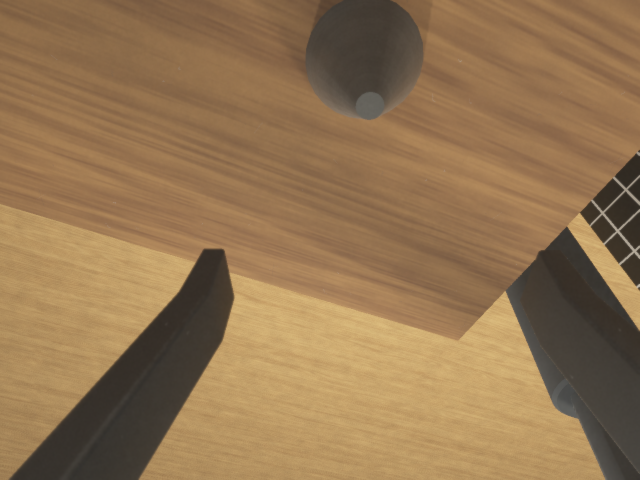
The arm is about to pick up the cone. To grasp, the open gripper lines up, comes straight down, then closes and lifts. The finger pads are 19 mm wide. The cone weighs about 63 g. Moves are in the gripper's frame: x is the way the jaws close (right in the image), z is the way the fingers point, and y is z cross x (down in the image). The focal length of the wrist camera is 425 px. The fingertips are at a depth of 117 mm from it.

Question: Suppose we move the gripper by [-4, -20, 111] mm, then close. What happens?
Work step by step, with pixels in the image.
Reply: Open fingertips: [265, 75] and [447, 72]
Their height above the table: 30 mm
Way in: clear.
The fingers overlap it by 30 mm from their tips.
Width at the pads: 35 mm
Once gripped, the pads press on it about 20° from head-on.
Weight: about 63 g
Center of mass: [365, 73], 3 mm horizontally from the middle of where it's gripped
The pads can hold that.
Answer: It's held firmly, and lifts cleanly.
